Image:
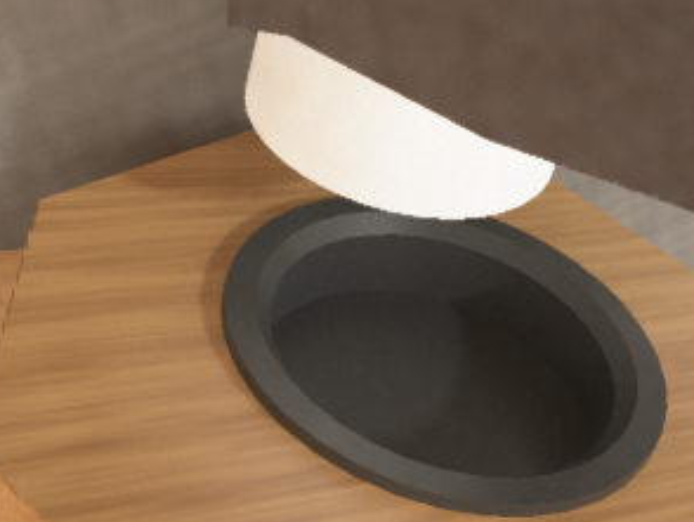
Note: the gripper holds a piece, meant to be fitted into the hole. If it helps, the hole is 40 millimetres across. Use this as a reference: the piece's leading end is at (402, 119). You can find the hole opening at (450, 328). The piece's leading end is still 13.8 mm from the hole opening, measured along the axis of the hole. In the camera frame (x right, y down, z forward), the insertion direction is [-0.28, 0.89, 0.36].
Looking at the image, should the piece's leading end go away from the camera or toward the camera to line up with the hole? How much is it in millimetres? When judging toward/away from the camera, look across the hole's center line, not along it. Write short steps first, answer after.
Leading end at (402, 119), hole at (450, 328)
Gap along the axis ≈ 13.8 mm
Pushed straight in, it lands at (372, 214)
Its miss has a component of 83.6 px away from the camera
Scale that way ≈ 4.88 px/mm
Offset = 83.6 / 4.88 = 17.1 mm
=> 17.1 mm toward
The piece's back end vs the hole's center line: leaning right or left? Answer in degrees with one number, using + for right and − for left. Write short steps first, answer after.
Leading end at (402, 119)
10 mm back along its center line: (422, 47)
If it were straight, that would be at (425, 46)
The difference has a component of 1.8 px left
At about 8.55 px/mm, that's 1.8 / 8.55 = 0.2 mm
Its back end leans asin(0.2 / 10) = 1° that way, so its leading end points right
=> -1
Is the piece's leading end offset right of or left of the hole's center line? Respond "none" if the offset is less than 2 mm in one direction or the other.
Left
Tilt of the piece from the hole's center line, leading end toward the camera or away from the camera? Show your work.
If it were straight, the piece would be seen about 62° from end-on
It's seen about 59° from end-on
Its back end leans 62 - 59 = 3° toward the camera, so its leading end points away from the camera
=> Away
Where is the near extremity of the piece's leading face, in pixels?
(367, 204)
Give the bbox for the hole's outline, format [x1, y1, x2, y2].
[274, 221, 620, 461]
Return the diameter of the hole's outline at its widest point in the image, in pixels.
361
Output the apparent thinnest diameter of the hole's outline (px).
217
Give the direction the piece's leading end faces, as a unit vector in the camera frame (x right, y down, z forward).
[-0.25, 0.88, 0.41]
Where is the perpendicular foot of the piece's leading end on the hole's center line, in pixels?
(485, 227)
